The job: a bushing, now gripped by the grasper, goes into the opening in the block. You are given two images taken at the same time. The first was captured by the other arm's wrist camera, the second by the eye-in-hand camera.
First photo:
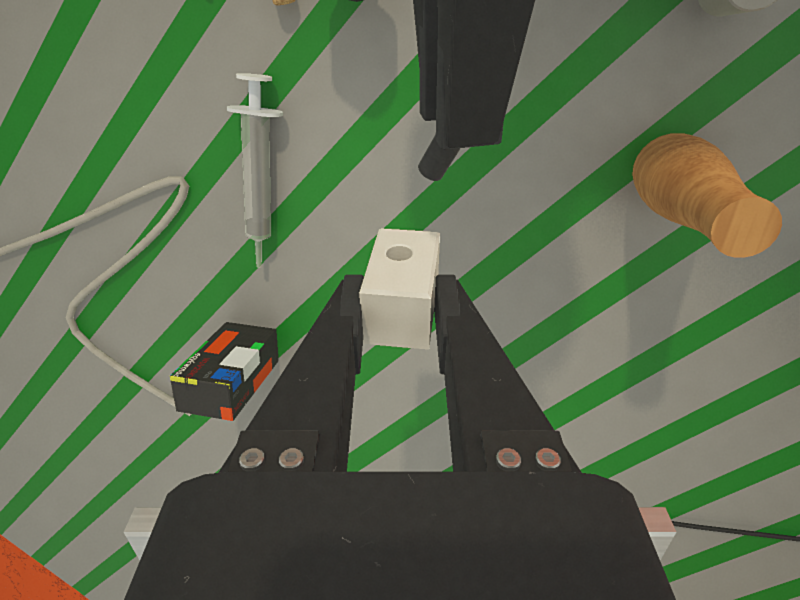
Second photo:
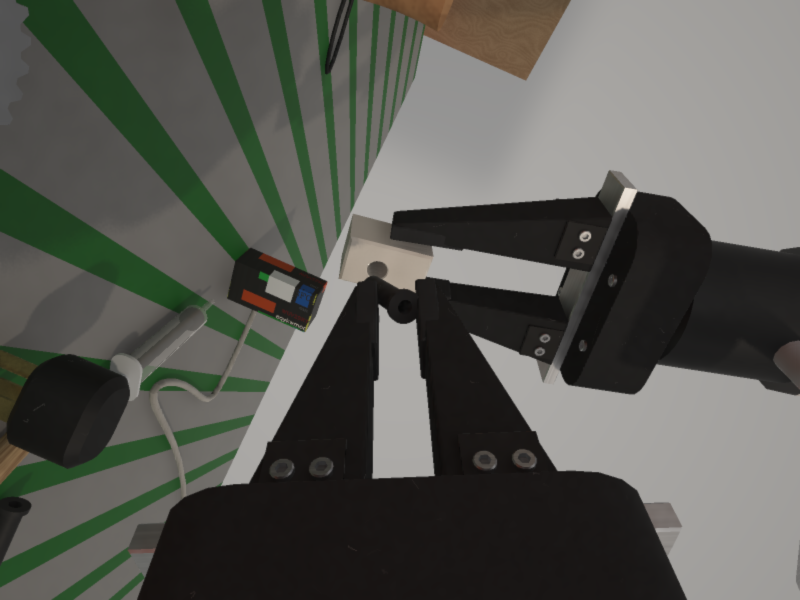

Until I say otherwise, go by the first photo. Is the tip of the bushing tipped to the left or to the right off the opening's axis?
Left

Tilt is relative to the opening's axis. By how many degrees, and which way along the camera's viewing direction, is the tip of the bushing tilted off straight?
17° away from the camera

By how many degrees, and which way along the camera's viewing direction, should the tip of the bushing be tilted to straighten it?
17° toward the camera

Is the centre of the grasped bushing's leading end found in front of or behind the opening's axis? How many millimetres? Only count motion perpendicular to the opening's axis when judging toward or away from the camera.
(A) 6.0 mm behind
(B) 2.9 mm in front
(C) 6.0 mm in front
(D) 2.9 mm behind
D

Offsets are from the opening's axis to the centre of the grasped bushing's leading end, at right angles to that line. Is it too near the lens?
No

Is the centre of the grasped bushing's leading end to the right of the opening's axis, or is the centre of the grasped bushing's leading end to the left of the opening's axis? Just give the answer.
Right
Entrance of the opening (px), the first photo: (399, 252)
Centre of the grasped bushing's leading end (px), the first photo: (430, 170)
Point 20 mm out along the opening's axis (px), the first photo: (398, 197)
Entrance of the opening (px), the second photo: (377, 270)
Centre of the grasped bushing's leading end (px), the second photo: (372, 286)
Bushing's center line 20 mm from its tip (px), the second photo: (390, 298)
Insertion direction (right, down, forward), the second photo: [-0.03, -0.57, 0.82]
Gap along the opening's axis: 27.5 mm
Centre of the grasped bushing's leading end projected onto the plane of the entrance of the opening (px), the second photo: (373, 250)
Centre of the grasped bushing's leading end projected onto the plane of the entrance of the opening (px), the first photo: (428, 247)
